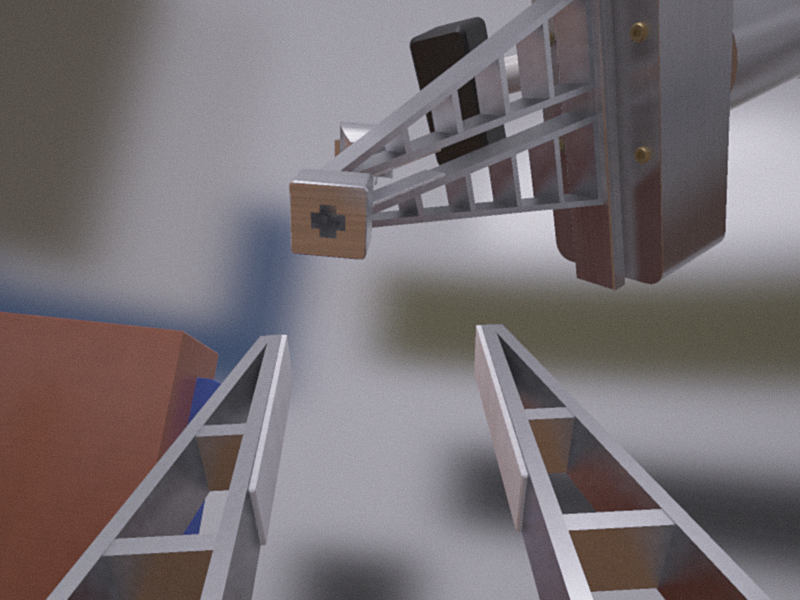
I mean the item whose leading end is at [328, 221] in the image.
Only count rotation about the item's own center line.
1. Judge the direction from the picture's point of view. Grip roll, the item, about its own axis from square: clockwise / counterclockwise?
Clockwise
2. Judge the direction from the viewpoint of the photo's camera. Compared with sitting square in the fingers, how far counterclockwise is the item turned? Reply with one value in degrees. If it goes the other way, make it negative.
-15
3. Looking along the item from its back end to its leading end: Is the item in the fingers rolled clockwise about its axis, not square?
No
